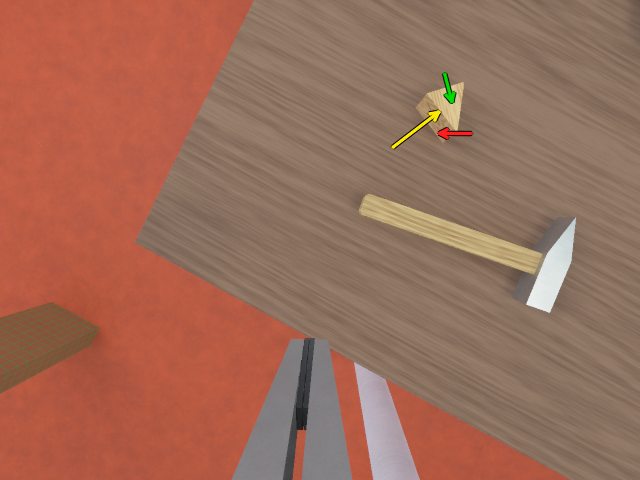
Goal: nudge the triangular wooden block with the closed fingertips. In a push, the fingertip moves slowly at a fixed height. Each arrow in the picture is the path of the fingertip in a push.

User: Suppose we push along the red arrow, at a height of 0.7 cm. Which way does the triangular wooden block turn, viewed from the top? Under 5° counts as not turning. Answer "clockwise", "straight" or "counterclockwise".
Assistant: clockwise
